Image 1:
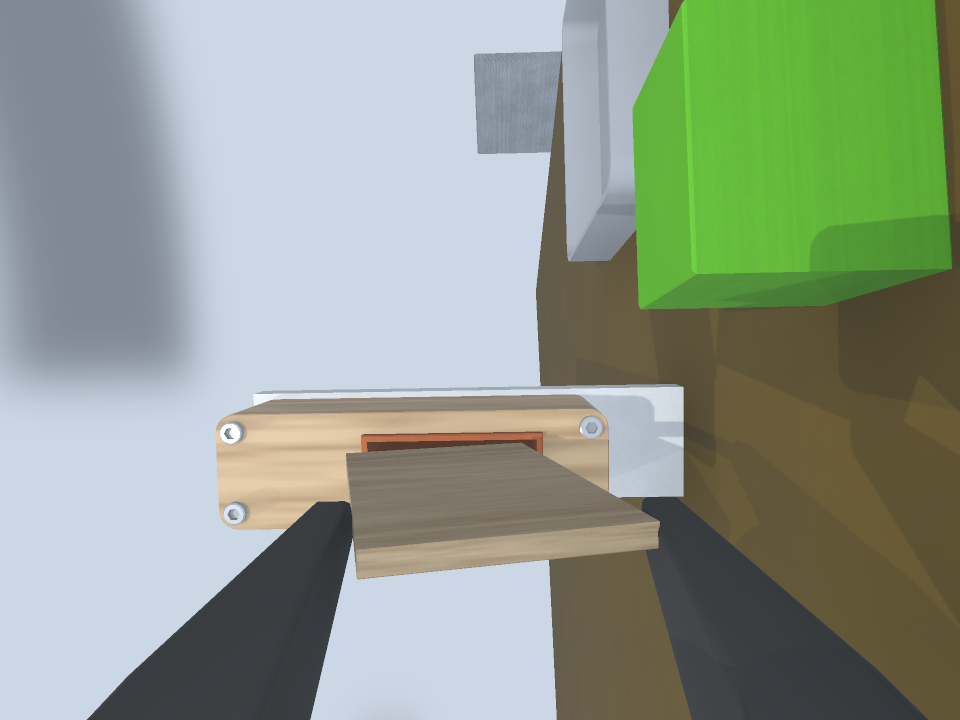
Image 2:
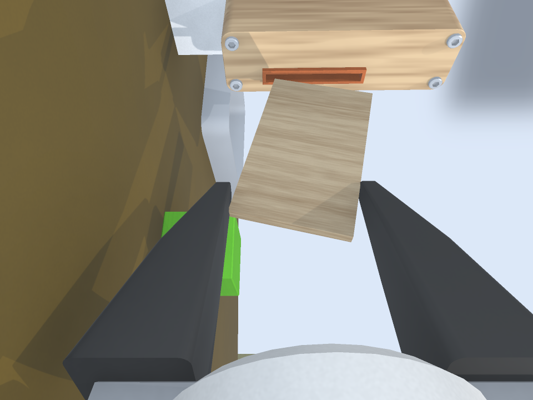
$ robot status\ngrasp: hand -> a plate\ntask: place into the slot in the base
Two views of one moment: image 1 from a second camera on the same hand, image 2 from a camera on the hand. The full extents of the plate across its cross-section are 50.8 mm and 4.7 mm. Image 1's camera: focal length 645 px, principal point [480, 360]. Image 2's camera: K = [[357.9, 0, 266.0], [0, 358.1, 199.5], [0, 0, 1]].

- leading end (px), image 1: [436, 455]
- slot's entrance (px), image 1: [451, 448]
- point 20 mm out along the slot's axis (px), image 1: [447, 463]
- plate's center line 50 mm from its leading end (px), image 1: [473, 498]
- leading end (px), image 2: [322, 89]
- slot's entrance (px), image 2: [313, 77]
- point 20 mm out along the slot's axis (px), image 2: [316, 103]
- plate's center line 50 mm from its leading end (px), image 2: [304, 162]
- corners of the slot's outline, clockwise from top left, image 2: [265, 74], [362, 73], [360, 81], [266, 82]
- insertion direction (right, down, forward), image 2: [0.00, -0.83, 0.55]
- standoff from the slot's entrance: 9 mm
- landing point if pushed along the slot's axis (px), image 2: [320, 77]
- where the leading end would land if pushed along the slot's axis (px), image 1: [439, 449]
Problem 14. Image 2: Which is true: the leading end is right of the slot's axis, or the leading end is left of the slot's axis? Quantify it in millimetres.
right, 4 mm
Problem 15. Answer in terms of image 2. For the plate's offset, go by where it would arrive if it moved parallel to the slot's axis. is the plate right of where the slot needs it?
yes
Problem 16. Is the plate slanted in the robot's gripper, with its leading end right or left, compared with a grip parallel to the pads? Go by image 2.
right
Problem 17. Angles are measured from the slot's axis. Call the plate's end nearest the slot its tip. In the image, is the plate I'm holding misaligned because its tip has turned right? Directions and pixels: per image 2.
Yes
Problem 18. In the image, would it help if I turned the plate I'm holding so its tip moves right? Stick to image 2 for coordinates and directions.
No
